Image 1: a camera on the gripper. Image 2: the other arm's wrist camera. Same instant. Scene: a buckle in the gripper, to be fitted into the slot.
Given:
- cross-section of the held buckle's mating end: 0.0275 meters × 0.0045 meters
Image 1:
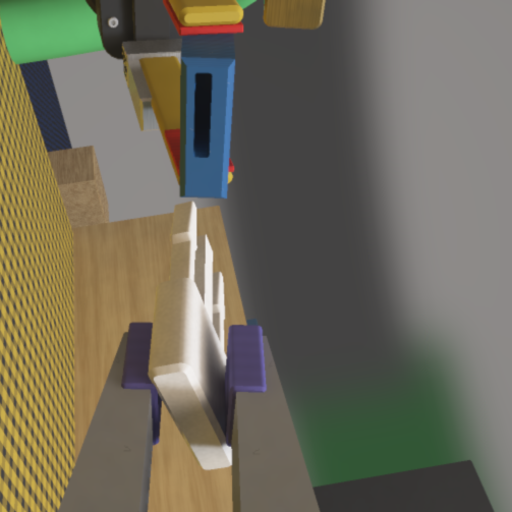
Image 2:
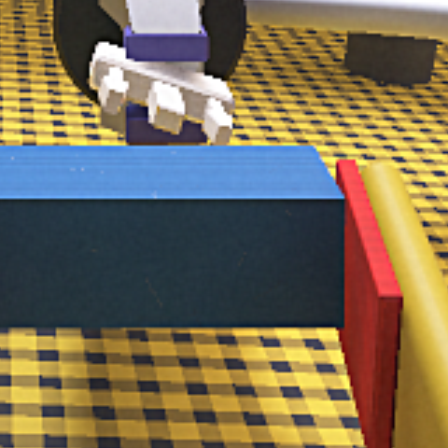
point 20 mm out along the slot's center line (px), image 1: [201, 150]

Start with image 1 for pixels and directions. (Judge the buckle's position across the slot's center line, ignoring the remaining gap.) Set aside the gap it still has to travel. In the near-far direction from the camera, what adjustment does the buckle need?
Move it nearer the camera.

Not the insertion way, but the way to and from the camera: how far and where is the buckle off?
2.0 mm too far from the camera
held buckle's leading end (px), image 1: [199, 243]
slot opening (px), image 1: [202, 117]
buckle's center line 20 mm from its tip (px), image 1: [198, 305]
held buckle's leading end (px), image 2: [168, 119]

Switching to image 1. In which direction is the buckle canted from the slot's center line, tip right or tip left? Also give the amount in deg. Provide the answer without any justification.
0°

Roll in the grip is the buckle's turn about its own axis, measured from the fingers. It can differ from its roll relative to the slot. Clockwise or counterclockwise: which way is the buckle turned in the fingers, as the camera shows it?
counterclockwise

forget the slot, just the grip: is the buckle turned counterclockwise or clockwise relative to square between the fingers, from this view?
counterclockwise
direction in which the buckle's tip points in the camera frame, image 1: [0.01, -0.66, 0.75]

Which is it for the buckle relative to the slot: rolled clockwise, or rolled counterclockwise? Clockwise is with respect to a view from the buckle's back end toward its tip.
counterclockwise
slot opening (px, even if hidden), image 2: [187, 204]

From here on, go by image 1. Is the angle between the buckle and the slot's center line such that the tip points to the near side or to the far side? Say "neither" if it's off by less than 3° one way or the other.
neither

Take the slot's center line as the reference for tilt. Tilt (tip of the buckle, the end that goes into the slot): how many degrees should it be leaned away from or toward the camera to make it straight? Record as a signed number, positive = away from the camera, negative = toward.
2°
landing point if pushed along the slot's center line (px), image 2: [173, 203]
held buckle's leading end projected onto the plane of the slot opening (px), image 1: [202, 123]
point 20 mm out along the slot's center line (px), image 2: [183, 170]
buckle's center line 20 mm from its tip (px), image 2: [163, 100]

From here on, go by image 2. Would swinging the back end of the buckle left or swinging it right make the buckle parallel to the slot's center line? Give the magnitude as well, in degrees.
2° right

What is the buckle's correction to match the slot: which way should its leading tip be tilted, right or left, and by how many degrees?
Left, 2 degrees
